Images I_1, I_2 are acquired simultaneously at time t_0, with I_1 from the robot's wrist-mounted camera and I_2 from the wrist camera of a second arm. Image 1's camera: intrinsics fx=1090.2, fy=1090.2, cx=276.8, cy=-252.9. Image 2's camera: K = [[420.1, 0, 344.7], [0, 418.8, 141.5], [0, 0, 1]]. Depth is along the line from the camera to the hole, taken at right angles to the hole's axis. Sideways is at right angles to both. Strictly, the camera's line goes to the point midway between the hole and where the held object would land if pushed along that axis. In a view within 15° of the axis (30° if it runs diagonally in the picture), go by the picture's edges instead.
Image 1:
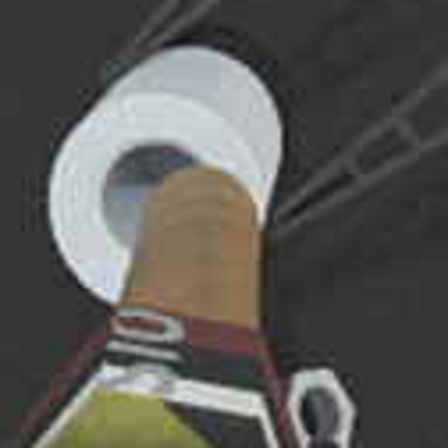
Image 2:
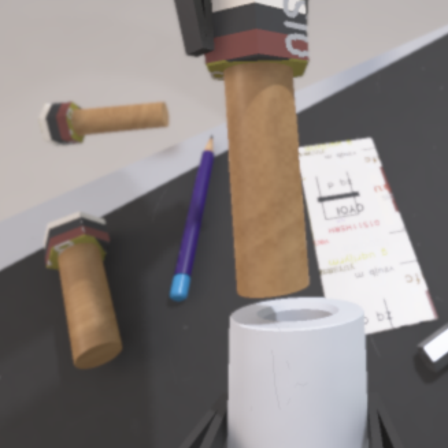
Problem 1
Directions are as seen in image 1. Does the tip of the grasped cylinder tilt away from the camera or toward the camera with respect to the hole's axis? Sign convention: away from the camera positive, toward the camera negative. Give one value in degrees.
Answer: 3
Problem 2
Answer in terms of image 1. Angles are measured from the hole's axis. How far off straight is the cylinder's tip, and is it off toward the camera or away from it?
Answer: 3°, away from the camera
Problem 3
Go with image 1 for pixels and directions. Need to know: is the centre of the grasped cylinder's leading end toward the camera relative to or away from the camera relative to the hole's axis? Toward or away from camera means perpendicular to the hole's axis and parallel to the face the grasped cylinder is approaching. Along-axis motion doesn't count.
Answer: toward
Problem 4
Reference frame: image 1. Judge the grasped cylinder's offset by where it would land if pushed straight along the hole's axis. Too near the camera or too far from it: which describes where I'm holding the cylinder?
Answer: Too near the camera.
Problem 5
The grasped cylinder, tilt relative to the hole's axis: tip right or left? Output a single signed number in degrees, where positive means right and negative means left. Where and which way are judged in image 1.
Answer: -5
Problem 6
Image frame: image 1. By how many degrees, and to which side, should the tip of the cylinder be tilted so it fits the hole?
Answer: 5° to the right
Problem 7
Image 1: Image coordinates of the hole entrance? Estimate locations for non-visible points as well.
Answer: [154, 204]
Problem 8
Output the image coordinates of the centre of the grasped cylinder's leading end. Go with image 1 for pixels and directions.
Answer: [201, 224]
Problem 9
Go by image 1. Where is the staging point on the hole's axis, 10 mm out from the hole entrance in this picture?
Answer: [141, 228]
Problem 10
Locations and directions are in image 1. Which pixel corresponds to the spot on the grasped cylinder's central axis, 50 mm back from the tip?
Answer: [174, 397]
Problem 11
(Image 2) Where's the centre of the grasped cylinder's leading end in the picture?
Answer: [273, 286]
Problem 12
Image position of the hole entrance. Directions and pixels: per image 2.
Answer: [298, 310]
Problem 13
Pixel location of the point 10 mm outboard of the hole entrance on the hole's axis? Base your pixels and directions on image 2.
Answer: [298, 273]
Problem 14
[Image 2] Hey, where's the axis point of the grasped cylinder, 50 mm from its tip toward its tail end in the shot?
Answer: [260, 99]
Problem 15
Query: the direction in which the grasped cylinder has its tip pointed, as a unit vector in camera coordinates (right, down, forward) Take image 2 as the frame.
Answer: [0.08, 0.99, -0.08]
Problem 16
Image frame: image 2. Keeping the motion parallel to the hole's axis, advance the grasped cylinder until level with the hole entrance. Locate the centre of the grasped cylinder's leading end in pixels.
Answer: [273, 318]
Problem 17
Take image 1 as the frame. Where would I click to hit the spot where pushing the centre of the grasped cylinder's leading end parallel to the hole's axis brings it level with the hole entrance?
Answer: [208, 205]
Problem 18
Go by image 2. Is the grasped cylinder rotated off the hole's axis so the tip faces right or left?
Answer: right
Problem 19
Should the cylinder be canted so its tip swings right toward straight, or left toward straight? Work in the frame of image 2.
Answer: Left
